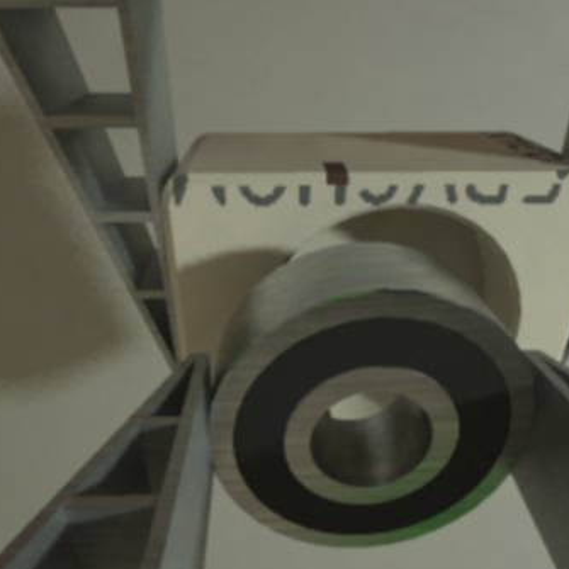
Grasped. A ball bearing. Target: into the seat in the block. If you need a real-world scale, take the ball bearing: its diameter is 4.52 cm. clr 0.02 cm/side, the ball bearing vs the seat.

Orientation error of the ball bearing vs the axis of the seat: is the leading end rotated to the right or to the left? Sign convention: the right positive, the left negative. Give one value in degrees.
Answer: -1

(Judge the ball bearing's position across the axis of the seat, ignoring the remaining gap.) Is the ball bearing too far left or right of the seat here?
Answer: left

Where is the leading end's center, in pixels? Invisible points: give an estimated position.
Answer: x=353, y=378

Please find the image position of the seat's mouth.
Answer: x=387, y=338

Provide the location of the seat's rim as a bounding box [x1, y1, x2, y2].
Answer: [262, 210, 514, 436]

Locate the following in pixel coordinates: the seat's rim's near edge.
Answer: x=353, y=218

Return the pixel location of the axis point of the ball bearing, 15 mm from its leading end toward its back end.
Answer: x=369, y=435

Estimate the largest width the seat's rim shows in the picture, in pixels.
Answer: 260 px

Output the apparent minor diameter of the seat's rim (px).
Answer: 219 px

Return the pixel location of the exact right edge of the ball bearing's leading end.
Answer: x=491, y=333

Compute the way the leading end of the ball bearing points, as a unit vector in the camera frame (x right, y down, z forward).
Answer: [-0.05, -0.58, 0.81]

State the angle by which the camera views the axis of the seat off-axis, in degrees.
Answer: 31°

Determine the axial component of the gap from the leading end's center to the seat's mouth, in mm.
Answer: 11.7 mm

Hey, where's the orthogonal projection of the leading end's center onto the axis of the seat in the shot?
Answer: x=400, y=372

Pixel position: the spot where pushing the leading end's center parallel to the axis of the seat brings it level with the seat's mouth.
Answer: x=345, y=343
